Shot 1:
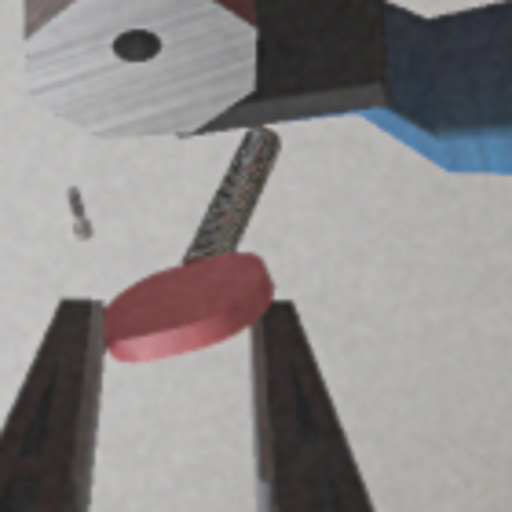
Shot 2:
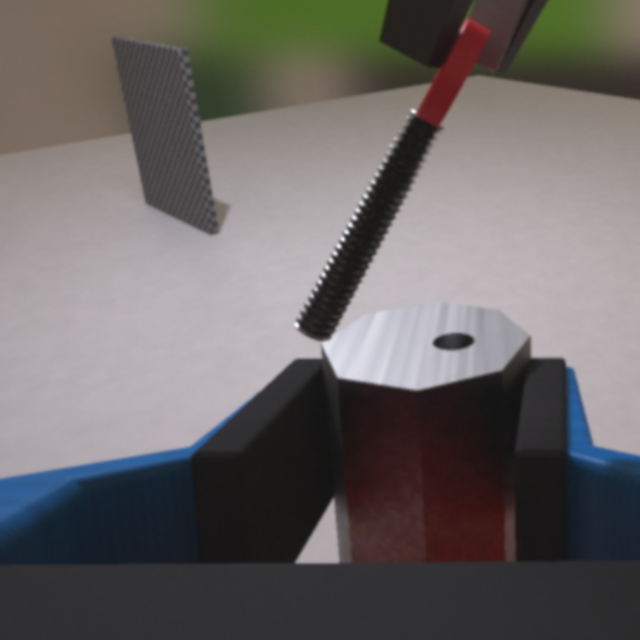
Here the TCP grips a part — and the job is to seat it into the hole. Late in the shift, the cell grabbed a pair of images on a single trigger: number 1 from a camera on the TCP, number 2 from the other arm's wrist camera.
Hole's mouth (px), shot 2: (453, 341)
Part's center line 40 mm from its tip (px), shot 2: (465, 46)
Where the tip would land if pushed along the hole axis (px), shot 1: (257, 104)
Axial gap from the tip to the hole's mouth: 6.0 mm
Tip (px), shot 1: (262, 142)
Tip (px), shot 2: (312, 332)
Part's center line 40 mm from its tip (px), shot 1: (175, 328)
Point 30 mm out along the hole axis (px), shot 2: (446, 128)
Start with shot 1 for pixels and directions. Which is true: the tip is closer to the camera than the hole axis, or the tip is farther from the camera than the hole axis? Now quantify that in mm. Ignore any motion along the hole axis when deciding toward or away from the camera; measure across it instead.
Farther, 12.9 mm
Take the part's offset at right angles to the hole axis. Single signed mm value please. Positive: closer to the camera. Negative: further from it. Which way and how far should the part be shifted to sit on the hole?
12.9
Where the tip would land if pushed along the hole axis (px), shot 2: (316, 376)
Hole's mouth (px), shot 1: (137, 46)
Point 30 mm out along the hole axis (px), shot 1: (150, 262)
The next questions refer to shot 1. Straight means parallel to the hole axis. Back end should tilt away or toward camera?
away
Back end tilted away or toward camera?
toward
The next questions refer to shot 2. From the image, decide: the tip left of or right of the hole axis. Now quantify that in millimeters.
Left, 17.9 mm
